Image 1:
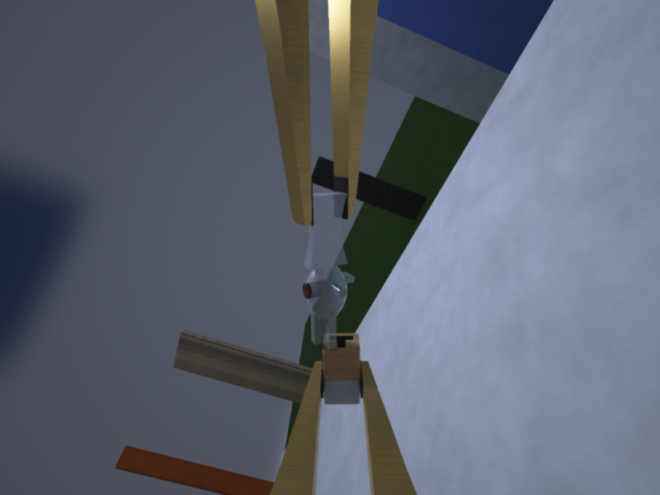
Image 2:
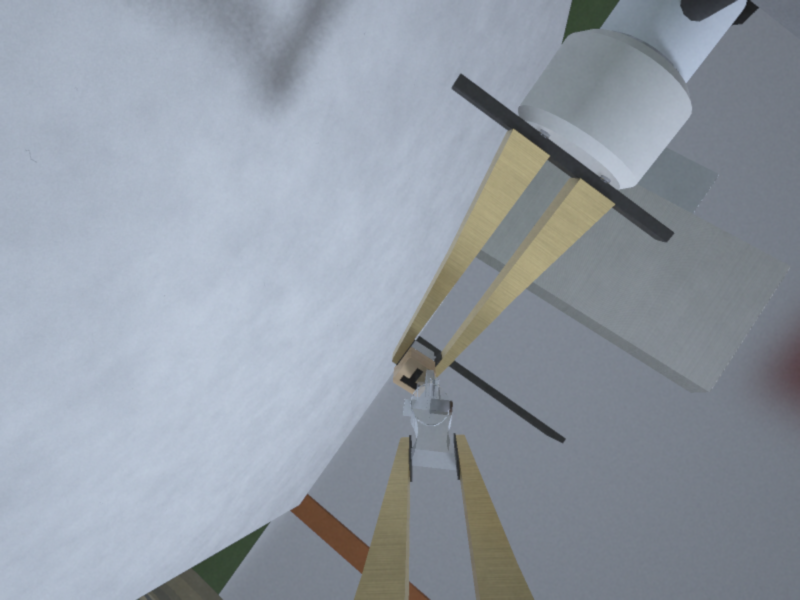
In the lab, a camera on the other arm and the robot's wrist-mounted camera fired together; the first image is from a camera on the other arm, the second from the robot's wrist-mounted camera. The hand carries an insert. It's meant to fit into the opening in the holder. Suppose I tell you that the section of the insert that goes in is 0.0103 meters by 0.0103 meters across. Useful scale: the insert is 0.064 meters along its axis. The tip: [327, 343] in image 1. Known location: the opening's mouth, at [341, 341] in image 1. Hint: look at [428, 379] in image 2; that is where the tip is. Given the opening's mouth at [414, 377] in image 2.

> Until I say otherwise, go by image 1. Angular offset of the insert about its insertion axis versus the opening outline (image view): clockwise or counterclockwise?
counterclockwise
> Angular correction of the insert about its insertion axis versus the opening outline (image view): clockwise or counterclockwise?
clockwise
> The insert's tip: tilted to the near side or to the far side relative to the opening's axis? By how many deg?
0 deg
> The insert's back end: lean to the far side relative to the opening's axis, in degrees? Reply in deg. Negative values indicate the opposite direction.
0
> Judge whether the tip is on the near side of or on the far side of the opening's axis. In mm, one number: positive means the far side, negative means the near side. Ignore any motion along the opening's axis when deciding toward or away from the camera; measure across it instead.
-4
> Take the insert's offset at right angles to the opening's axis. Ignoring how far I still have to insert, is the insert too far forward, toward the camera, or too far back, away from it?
It's too far forward.
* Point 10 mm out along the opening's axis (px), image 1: [341, 320]
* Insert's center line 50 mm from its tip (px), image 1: [324, 230]
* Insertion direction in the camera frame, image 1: [0.02, 0.97, 0.26]
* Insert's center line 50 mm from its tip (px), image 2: [432, 437]
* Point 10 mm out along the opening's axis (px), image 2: [414, 387]
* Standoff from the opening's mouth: 1 mm
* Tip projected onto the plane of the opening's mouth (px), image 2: [428, 378]
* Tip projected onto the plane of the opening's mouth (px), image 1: [327, 346]
